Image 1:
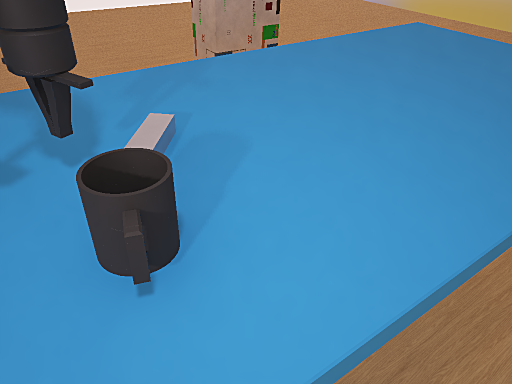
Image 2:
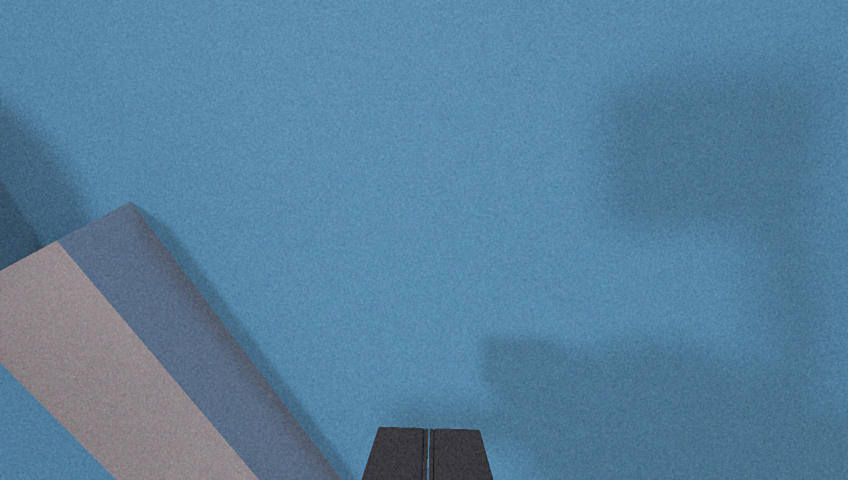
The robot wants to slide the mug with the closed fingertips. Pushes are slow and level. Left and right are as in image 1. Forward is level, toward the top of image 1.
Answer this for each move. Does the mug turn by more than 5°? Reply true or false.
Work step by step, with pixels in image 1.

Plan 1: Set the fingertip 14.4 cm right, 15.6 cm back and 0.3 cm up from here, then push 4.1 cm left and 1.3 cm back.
Center of mass: [134, 220]
Path: [176, 233] to [113, 244]
Looking along the push, its line passes 4.8 cm left of the center of mass.
Pushing on the left turns it clockwise.
Answer: true
